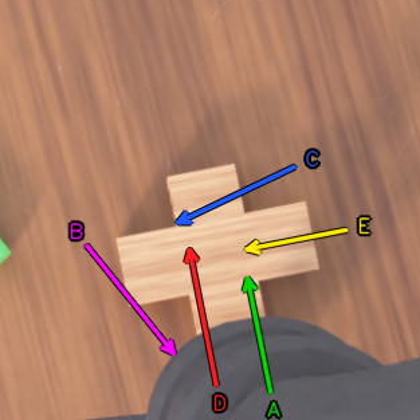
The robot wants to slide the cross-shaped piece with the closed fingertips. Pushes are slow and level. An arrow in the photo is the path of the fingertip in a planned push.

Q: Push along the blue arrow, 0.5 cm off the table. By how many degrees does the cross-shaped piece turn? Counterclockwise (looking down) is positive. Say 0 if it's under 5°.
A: 38
